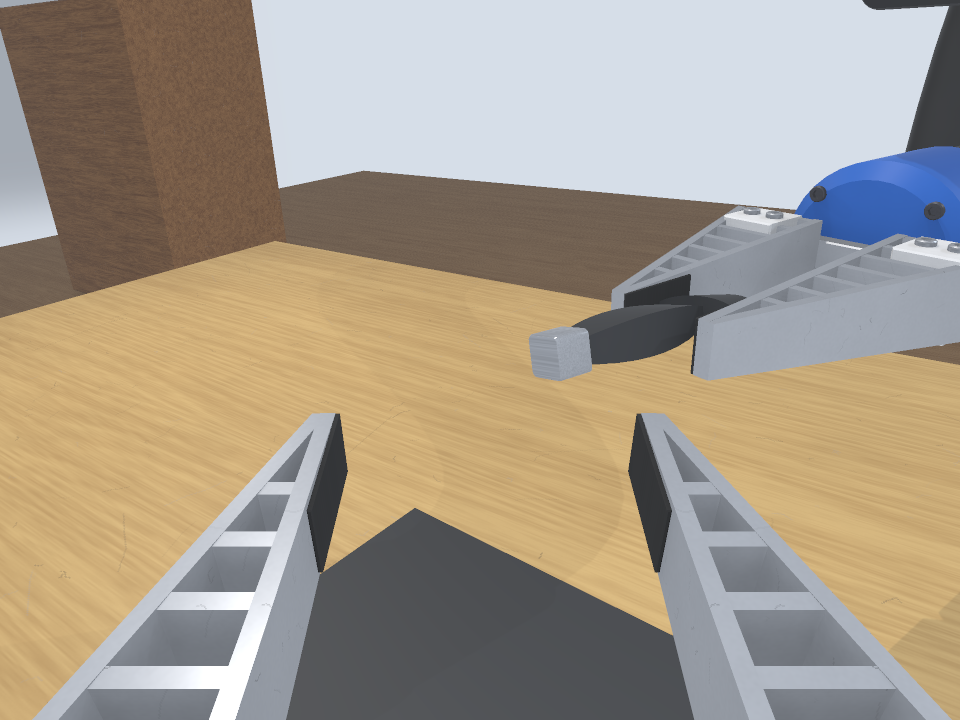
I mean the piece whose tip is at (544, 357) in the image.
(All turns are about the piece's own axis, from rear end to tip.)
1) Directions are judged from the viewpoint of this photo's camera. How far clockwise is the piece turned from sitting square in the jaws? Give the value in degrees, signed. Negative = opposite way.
-14

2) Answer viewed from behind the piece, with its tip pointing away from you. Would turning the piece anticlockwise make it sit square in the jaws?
Yes

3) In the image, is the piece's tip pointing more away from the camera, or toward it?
Toward

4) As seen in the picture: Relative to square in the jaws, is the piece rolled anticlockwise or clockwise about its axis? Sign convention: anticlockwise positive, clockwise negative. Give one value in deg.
14
